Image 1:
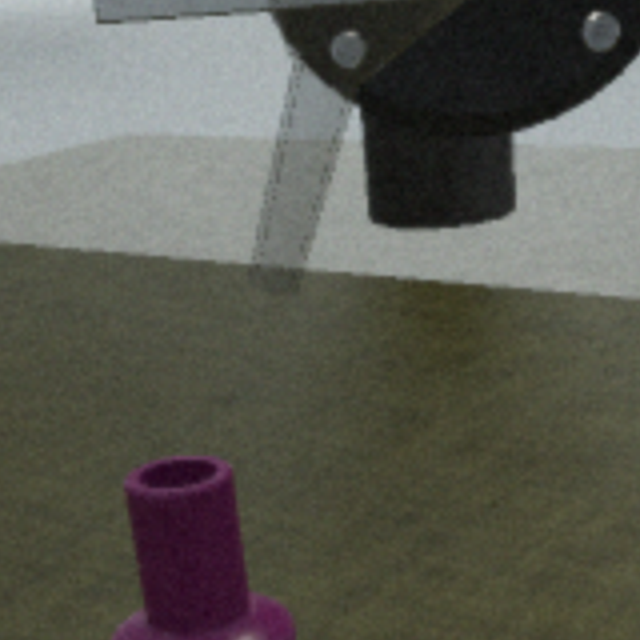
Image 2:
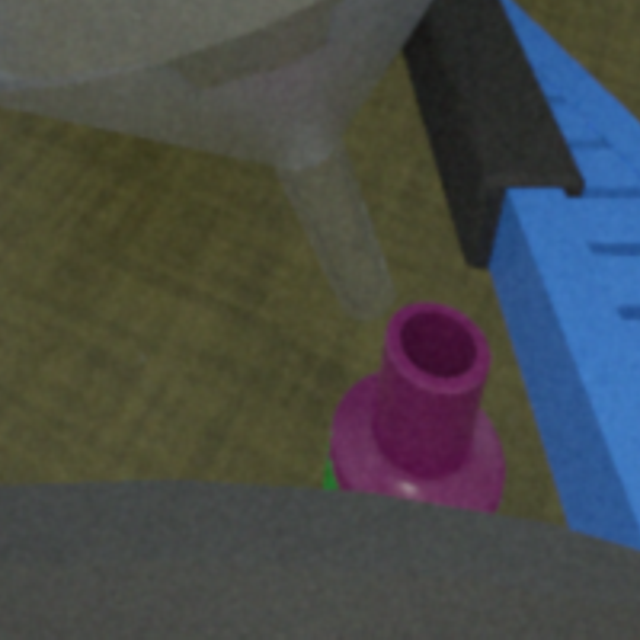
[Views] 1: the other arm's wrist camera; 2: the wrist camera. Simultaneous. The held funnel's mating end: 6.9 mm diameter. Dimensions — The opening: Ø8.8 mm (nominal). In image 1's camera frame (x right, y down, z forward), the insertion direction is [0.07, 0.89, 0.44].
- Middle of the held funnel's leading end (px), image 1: (272, 286)
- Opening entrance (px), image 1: (177, 473)
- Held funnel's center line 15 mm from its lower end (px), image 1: (307, 148)
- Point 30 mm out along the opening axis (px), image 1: (134, 194)
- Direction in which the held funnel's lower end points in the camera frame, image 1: [-0.28, 0.84, 0.46]
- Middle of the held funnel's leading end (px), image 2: (367, 296)
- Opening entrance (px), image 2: (437, 343)
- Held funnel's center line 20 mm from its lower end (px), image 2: (310, 158)
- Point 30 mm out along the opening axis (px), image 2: (476, 152)
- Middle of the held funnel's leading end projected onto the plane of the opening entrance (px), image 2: (351, 407)
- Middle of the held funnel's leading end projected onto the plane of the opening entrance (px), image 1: (290, 444)

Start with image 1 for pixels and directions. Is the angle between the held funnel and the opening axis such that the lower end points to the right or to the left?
Left

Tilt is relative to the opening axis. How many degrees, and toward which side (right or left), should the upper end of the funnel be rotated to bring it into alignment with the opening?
20° to the left

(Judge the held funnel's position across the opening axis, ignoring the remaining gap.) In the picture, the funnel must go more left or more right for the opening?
More left

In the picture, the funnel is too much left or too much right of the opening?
Too much right

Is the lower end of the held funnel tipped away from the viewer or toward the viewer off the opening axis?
Away

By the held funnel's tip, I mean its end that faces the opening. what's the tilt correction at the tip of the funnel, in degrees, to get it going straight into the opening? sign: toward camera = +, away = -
+6°

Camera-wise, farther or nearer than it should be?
Farther
